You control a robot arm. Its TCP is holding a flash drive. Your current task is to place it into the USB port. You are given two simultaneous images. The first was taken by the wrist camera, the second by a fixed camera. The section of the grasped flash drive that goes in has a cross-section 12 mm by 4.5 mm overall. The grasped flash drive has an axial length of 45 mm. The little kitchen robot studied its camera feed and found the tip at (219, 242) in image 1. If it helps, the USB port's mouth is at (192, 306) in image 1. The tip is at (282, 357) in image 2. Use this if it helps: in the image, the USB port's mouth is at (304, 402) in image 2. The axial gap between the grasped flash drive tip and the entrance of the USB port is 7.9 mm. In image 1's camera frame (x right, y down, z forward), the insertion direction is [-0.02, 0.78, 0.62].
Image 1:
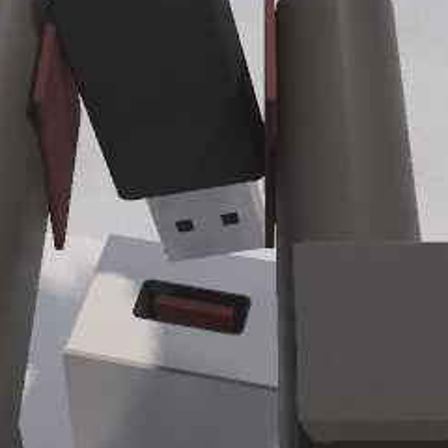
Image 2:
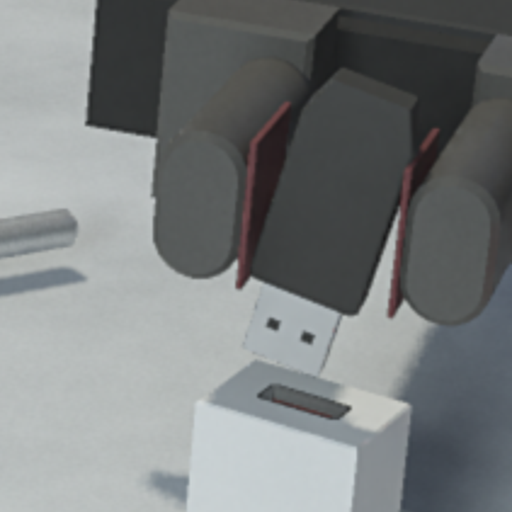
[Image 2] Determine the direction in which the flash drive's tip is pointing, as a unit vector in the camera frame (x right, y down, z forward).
[-0.28, 0.86, 0.44]

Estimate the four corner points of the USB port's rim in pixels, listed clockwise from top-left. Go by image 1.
(146, 281), (249, 298), (239, 333), (134, 314)

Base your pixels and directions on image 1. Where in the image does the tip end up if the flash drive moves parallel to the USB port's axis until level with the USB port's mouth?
(219, 286)

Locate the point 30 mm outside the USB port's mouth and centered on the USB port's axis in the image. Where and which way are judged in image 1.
(186, 123)

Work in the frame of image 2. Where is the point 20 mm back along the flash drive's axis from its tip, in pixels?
(323, 240)

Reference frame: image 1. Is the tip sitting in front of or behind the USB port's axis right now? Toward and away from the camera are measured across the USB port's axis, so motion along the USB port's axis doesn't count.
behind

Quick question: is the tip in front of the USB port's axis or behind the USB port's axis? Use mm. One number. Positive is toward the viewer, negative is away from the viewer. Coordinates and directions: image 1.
-2.9

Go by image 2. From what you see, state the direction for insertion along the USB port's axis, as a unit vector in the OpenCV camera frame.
[-0.08, 0.93, 0.36]

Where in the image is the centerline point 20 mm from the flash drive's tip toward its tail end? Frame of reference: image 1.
(177, 116)

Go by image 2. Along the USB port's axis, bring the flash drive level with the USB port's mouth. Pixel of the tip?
(278, 406)

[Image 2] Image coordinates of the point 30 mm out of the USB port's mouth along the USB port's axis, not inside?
(323, 213)

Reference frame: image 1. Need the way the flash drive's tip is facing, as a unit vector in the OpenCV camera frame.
[0.20, 0.79, 0.58]

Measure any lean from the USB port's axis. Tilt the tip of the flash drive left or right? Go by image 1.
Left

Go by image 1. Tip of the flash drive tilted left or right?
Right

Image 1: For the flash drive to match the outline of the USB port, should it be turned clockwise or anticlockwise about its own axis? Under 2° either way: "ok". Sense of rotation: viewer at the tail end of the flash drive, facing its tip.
clockwise

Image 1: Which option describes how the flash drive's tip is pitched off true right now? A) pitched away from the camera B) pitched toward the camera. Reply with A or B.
B

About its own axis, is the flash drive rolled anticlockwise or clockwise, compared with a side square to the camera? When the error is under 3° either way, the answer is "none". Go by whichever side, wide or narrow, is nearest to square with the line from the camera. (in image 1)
clockwise

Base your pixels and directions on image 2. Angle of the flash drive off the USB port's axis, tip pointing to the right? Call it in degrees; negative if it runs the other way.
-12
